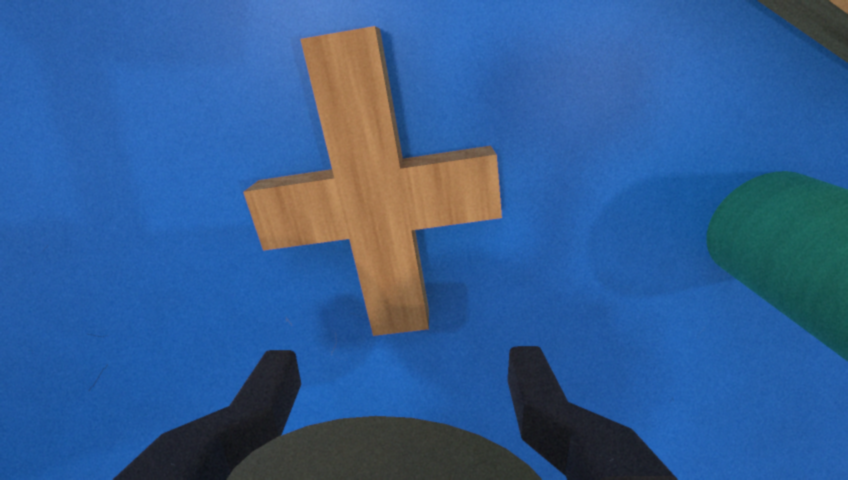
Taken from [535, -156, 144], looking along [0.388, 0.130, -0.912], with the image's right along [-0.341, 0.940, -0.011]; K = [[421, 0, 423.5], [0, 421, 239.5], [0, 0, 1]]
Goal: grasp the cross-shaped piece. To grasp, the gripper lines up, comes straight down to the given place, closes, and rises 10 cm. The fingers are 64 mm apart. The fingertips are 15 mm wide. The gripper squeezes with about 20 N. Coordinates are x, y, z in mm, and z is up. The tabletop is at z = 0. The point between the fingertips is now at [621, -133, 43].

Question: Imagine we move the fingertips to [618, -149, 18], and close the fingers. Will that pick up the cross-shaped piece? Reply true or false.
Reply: false

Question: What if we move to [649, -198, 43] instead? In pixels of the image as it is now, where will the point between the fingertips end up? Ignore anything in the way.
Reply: [175, 376]

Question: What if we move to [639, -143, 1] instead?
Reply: [371, 322]

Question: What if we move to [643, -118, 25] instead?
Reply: [424, 390]

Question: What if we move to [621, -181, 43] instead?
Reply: [244, 321]

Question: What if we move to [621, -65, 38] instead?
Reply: [594, 412]

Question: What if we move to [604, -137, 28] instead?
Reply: [409, 292]
